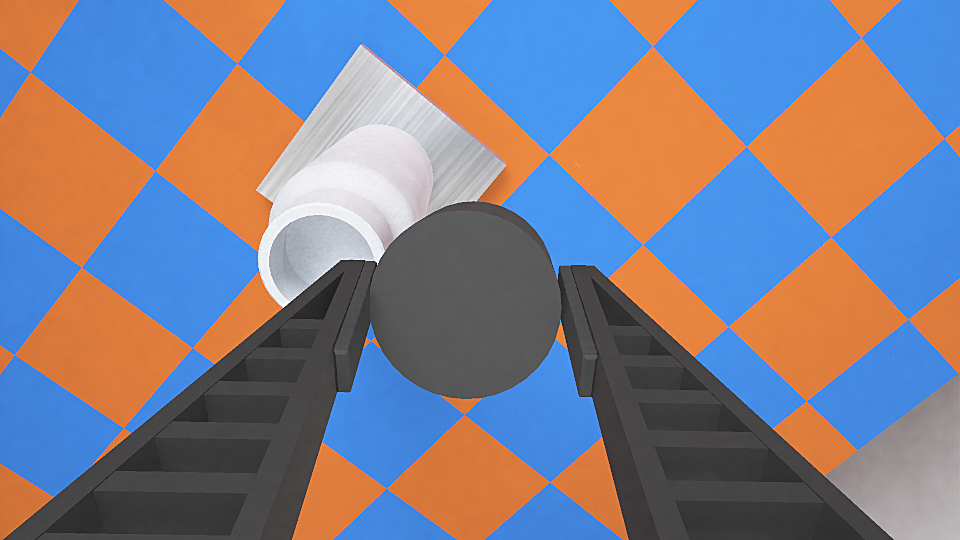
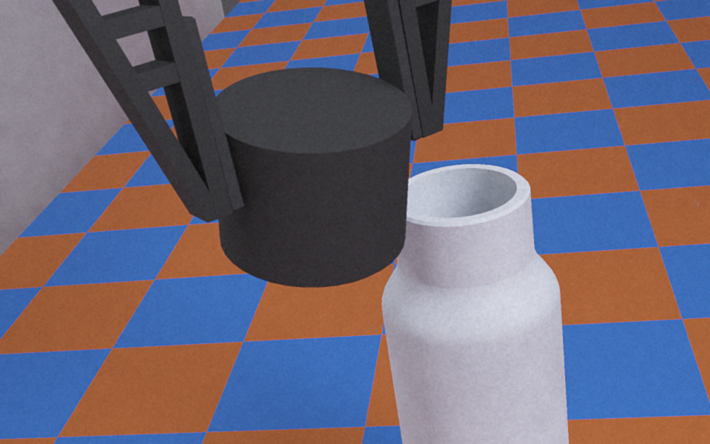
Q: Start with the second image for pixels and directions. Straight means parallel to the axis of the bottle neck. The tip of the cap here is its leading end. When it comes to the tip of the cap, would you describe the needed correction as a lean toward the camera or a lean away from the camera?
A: Toward
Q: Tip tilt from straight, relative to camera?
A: 6° away from the camera.
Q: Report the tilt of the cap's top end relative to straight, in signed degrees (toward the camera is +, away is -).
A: +6°
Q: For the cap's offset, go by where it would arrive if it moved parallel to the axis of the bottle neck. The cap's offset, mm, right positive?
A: -30.2 mm
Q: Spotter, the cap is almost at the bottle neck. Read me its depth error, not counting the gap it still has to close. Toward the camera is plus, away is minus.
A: +17.4 mm
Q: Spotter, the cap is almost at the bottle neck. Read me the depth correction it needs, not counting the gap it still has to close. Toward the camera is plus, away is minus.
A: -17.4 mm
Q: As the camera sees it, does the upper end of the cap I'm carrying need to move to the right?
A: No
